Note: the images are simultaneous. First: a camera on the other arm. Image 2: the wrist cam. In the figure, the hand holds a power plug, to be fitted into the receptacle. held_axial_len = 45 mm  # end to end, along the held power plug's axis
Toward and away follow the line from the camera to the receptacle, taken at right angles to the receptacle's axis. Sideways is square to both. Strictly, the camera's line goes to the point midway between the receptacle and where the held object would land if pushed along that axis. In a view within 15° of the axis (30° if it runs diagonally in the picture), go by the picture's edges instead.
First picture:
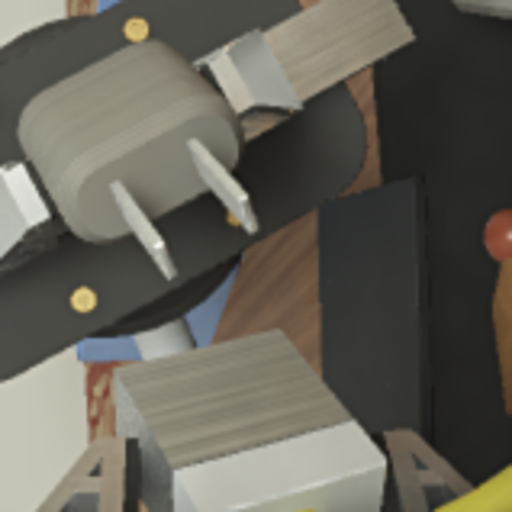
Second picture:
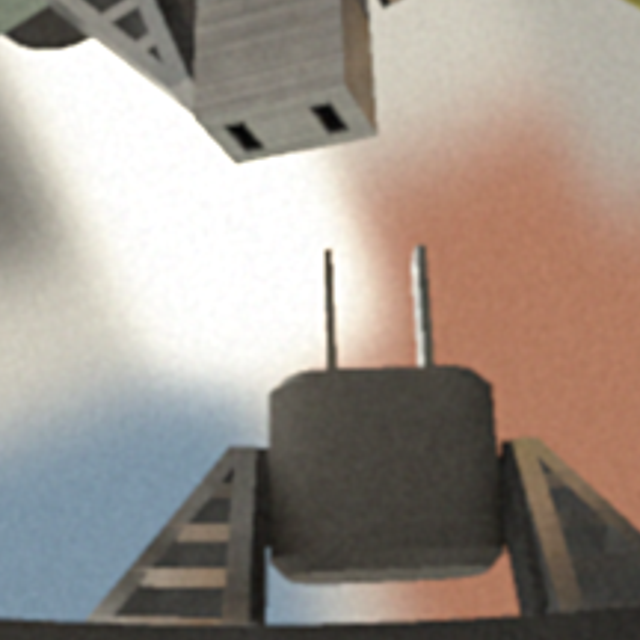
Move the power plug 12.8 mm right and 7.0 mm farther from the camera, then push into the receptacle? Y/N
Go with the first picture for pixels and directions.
No. That move goes the wrong way. Roll the power plug 20.7 deg counterclockwise, as seen from its tail end. Move the power plug 12.8 mm left and 7.0 mm farther from the camera. Then push it straight in.
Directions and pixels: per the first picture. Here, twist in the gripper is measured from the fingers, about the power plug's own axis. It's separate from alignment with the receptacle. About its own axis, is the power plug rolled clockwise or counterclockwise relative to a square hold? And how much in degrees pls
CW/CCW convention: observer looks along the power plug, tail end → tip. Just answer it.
0.0 deg
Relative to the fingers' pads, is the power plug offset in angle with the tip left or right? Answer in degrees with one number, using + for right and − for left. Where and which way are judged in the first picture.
-0.3
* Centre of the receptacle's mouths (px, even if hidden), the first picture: (198, 393)
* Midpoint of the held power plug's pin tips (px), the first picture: (208, 239)
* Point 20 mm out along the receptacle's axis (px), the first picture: (143, 310)
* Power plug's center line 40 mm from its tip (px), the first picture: (110, 115)
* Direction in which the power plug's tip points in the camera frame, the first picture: [0.36, 0.40, -0.85]
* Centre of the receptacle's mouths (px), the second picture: (286, 128)
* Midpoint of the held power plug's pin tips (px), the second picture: (373, 254)
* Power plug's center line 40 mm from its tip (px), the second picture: (386, 541)
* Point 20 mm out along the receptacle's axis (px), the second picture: (288, 260)
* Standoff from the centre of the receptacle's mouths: 15.4 mm
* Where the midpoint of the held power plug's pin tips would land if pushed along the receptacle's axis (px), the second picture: (368, 157)
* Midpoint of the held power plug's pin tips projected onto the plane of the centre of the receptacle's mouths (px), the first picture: (257, 299)
